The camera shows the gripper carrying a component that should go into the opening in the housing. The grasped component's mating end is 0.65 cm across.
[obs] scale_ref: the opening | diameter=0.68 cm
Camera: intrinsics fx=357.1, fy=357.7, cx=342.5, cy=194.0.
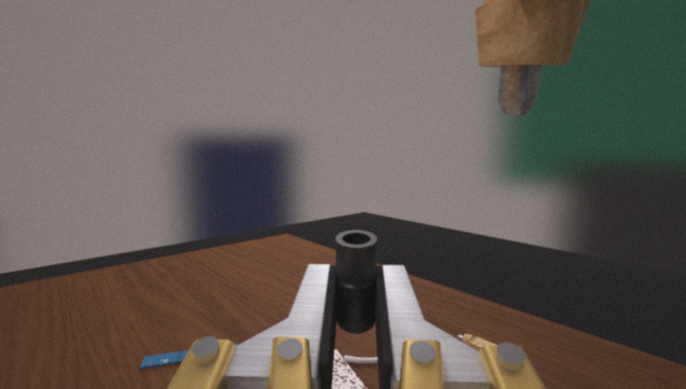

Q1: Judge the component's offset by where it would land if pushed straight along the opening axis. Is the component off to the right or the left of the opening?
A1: It's off to the right.

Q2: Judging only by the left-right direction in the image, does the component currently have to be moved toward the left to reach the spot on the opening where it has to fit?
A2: Yes

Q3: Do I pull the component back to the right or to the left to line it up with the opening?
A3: left

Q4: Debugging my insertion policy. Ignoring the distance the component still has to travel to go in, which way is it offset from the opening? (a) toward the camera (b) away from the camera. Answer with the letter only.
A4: a

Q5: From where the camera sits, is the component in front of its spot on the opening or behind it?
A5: in front
